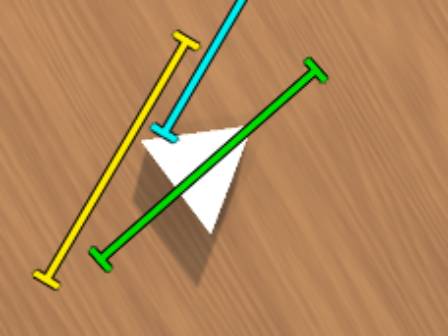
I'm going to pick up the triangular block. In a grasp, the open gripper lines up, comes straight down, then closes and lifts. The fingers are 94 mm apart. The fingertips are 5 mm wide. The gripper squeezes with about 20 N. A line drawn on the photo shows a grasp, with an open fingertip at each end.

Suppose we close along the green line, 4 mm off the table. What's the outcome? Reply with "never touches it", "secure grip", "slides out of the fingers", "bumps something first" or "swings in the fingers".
secure grip
